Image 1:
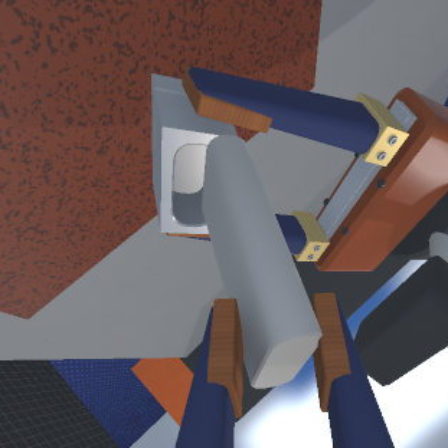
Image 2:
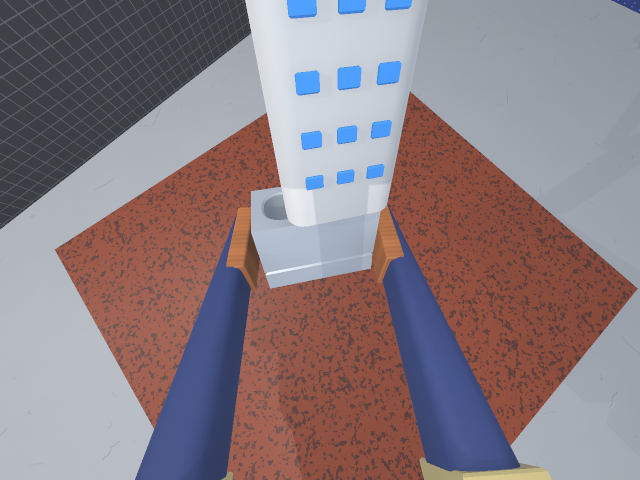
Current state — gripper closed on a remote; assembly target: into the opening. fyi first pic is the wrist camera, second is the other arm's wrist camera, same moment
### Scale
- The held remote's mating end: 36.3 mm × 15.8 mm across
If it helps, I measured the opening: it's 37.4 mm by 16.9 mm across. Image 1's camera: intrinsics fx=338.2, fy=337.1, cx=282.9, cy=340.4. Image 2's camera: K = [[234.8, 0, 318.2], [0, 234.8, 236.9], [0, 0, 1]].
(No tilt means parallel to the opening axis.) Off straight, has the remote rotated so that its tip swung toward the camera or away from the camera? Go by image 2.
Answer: Away from the camera
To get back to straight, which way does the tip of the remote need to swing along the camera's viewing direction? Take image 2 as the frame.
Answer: Toward the camera
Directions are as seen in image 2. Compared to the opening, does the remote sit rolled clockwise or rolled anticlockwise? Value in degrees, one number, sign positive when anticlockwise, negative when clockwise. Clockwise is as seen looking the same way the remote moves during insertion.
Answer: 2
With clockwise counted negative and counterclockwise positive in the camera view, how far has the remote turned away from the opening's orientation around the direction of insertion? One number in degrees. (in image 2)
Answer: +2°
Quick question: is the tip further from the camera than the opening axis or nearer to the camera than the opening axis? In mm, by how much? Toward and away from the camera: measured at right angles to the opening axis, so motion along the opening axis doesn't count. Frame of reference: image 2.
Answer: nearer, 8 mm
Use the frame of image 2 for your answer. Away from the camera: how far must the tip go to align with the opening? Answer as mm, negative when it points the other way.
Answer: 8
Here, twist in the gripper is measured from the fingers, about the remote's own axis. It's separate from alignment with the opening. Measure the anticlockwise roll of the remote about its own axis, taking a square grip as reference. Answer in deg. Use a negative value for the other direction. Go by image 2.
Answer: -17
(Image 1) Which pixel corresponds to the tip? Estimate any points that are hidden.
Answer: (223, 179)
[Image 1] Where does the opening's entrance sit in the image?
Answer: (195, 190)
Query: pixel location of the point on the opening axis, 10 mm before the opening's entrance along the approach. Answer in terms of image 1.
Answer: (199, 207)
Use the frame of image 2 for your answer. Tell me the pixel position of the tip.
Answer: (336, 206)
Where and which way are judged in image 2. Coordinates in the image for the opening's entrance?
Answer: (311, 200)
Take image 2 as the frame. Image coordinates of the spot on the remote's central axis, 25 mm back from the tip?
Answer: (337, 137)
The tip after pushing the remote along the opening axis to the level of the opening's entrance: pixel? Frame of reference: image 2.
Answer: (336, 211)
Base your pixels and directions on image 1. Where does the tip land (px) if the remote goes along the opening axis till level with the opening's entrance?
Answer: (222, 175)
